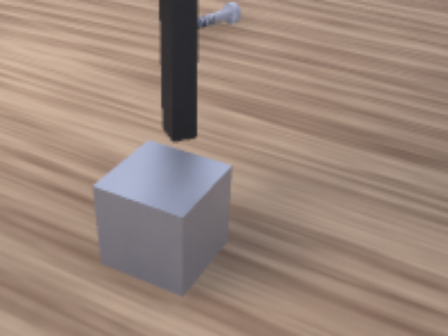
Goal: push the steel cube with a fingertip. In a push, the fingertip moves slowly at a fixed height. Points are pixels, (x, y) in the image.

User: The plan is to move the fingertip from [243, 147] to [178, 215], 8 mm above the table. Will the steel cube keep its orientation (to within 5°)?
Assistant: Yes
